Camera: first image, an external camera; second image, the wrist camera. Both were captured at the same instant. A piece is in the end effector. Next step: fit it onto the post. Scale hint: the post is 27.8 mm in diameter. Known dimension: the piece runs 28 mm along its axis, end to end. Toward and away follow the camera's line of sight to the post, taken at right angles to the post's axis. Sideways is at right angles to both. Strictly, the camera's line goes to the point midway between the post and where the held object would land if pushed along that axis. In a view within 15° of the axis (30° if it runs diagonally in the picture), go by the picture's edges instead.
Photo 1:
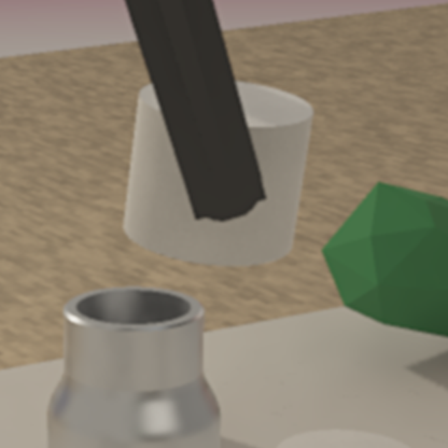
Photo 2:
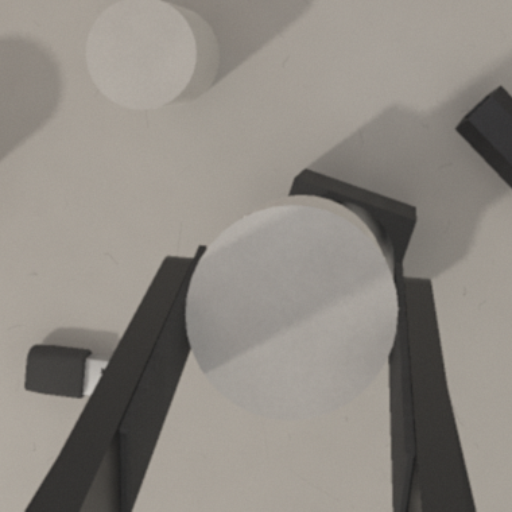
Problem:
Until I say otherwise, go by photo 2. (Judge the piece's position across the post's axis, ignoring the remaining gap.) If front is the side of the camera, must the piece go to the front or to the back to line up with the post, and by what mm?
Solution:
To the back, 13.5 mm.

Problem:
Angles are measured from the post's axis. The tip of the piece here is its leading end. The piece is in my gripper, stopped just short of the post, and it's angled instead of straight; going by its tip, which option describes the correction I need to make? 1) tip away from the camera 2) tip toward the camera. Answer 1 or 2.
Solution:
2

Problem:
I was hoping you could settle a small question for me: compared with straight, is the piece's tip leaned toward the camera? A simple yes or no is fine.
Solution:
No

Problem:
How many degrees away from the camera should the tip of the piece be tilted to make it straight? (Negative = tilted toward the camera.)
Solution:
-7°

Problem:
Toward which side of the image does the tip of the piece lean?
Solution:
Left

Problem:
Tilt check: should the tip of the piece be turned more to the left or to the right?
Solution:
right

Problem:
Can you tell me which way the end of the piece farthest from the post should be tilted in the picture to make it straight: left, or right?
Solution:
Left
